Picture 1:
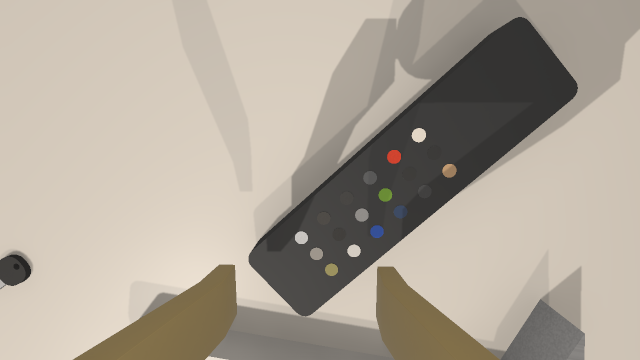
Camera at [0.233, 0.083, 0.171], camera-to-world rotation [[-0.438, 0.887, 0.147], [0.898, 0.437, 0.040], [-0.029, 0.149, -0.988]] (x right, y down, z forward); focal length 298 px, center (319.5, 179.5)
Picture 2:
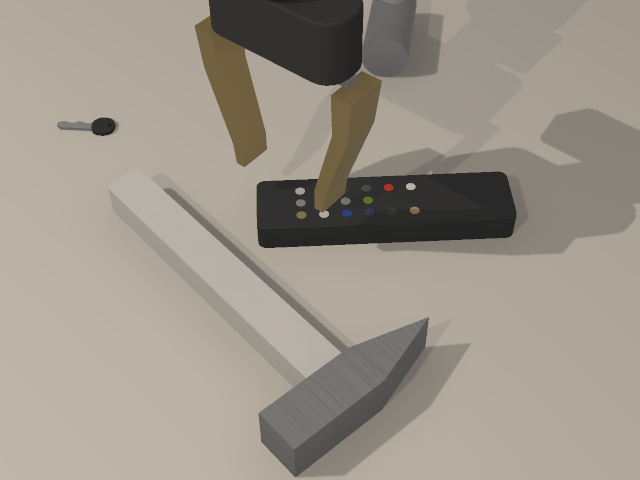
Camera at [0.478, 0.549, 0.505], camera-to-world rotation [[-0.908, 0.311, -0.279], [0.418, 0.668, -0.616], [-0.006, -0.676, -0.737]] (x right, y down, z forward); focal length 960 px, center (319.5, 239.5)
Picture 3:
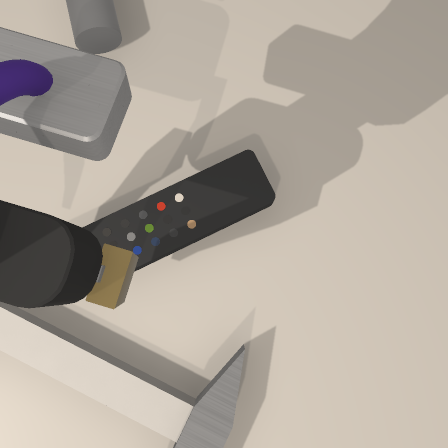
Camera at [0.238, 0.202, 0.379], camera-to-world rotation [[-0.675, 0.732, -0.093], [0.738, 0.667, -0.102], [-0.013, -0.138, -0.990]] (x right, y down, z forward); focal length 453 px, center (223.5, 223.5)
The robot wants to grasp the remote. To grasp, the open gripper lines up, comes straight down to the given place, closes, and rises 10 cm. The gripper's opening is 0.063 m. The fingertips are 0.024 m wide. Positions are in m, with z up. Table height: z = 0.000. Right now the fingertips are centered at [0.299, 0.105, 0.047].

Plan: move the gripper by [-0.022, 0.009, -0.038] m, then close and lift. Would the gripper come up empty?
Yes

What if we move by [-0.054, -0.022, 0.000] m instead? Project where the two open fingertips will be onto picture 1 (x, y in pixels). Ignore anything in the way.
[239, 160] and [390, 160]

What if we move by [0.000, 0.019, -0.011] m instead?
[278, 294] and [408, 296]

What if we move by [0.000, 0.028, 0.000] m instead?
[292, 316] and [432, 318]
